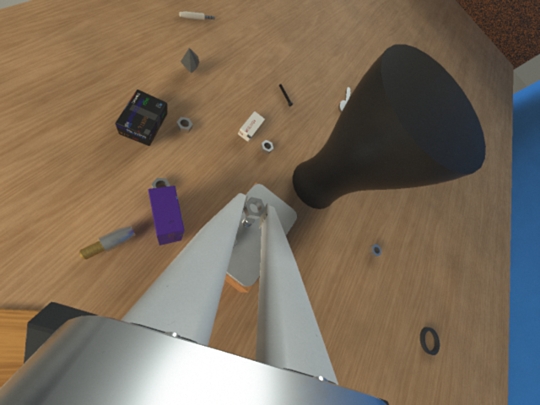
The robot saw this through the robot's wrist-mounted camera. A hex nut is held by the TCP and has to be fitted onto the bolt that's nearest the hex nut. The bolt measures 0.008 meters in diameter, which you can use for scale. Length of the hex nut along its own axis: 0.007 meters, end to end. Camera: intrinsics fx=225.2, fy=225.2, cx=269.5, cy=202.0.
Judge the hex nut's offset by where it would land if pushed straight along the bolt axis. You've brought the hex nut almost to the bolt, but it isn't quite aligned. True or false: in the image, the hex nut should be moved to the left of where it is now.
False
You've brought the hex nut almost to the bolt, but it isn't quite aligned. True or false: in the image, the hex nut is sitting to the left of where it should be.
True
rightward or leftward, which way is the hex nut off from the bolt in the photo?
leftward
